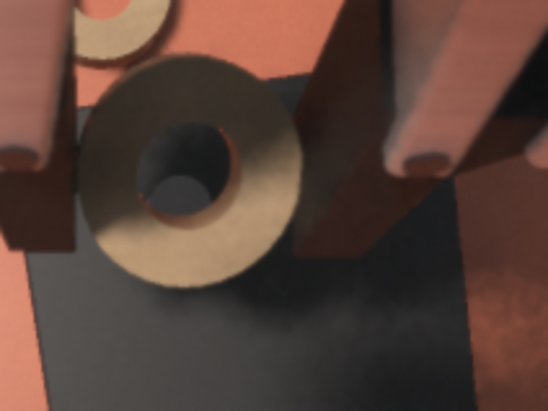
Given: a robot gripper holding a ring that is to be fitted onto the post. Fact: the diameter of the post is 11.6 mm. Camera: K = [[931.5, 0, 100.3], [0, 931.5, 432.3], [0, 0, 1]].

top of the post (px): (180,208)
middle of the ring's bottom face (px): (181,166)
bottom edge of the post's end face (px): (179,240)
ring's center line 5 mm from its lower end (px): (186,172)
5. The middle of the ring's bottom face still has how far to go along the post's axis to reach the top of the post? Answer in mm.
Unclear when looking along the axis: about 28 to 46 mm. A look from the side would settle it.
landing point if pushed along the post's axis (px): (157,203)
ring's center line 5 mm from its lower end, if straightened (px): (186,160)
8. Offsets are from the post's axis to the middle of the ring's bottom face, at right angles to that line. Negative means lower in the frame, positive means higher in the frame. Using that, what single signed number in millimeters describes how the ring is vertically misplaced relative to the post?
+1 mm
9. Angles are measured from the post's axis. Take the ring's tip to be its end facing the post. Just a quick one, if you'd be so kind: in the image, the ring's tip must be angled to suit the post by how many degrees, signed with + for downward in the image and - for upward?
+18°
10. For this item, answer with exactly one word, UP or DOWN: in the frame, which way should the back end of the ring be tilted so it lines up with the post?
UP
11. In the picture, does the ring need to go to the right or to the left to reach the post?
It needs to go to the right.
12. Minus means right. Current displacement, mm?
4 mm
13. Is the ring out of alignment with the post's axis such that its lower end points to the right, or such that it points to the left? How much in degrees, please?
1° left
